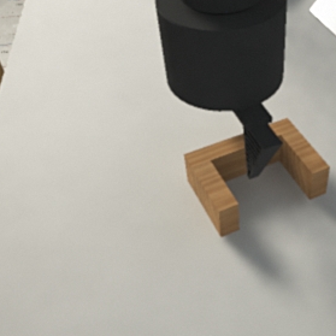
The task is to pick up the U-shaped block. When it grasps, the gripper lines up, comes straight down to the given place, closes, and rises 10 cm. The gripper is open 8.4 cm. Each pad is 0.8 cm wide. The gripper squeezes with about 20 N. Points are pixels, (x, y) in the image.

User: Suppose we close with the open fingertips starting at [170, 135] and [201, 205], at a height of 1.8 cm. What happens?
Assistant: A finger catches its edge, and pushes it aside.
